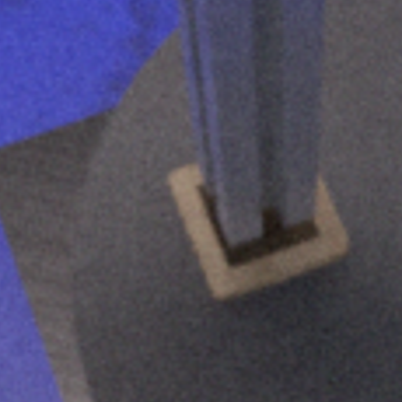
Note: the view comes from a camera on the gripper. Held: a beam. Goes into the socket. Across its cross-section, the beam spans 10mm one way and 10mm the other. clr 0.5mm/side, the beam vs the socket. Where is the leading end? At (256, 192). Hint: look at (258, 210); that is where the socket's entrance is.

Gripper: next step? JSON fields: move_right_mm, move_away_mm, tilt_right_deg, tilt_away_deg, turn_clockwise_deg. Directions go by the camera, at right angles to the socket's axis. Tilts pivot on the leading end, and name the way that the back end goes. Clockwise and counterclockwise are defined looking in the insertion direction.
{"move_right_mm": 0.0, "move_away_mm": 0.0, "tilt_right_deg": 0, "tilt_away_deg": 0, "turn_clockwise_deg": 0}

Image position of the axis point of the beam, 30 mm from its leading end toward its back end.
(249, 54)

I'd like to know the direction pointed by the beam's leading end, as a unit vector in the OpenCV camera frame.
[0.00, 0.35, 0.94]

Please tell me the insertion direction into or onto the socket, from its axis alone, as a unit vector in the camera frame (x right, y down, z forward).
[0.00, 0.35, 0.93]

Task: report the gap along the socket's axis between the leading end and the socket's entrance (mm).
5 mm

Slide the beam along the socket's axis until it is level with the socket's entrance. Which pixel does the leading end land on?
(257, 210)
